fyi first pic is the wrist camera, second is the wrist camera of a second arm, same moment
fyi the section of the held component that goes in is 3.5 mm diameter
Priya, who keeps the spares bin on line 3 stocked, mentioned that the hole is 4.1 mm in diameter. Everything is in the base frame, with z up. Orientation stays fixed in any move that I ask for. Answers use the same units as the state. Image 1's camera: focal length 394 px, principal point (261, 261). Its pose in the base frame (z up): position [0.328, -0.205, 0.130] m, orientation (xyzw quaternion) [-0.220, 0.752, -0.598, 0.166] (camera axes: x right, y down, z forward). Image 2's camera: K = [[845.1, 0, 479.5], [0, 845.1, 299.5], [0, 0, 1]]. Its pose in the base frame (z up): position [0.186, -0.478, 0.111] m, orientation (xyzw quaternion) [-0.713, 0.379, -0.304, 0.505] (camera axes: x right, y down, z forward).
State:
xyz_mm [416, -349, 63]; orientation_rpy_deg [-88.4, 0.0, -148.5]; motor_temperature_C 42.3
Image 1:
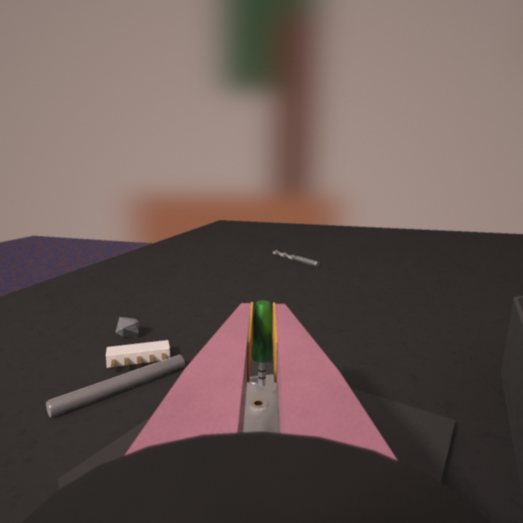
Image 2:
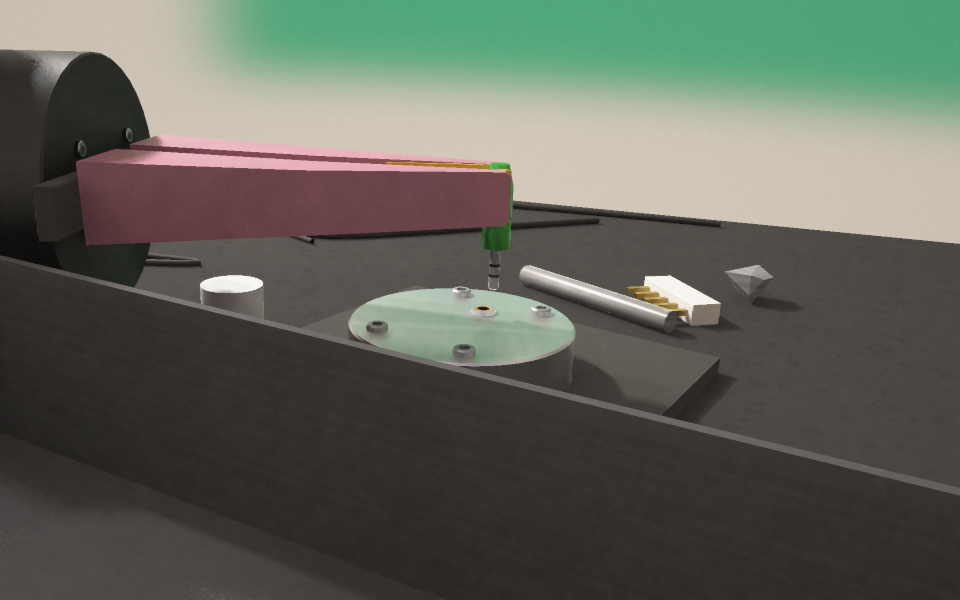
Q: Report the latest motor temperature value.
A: 42.3 C
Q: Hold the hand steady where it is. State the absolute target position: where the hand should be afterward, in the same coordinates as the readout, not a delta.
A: [416, -349, 63]
